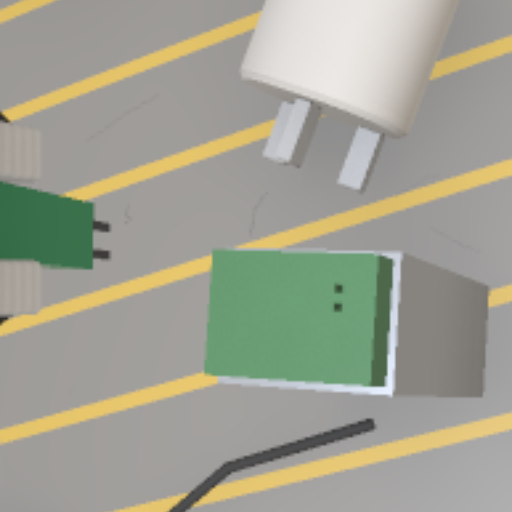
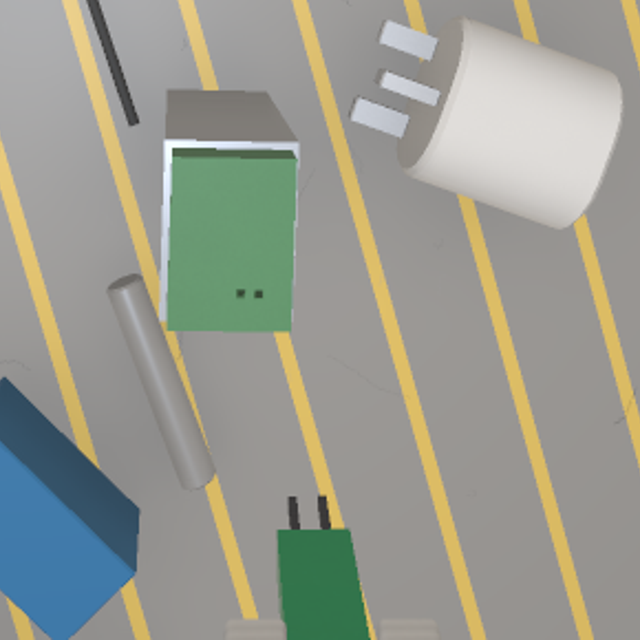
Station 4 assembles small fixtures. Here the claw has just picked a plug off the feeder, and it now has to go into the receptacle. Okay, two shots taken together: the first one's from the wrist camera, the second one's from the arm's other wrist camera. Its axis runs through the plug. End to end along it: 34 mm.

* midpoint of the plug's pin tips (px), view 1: (106, 241)
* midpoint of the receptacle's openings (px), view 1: (338, 297)
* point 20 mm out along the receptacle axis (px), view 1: (299, 288)
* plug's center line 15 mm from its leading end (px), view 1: (51, 232)
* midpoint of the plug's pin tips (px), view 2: (306, 500)
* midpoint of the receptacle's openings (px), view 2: (249, 294)
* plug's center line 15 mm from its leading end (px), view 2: (318, 589)
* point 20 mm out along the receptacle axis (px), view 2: (258, 332)
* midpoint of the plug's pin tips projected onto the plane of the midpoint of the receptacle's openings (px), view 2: (253, 280)
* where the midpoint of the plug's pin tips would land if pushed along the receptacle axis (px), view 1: (324, 293)
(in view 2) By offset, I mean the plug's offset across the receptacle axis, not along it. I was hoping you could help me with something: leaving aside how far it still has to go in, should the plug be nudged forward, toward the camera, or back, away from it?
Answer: back
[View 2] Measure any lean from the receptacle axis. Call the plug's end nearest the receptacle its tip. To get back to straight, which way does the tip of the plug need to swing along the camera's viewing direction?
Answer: Away from the camera
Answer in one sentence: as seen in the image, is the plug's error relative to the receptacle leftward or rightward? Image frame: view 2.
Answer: Its error is rightward.
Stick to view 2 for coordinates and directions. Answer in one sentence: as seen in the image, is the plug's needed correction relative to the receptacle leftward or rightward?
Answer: Its needed correction is leftward.
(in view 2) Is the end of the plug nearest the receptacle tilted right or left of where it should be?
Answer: right
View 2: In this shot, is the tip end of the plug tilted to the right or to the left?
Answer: It's tilted to the right.
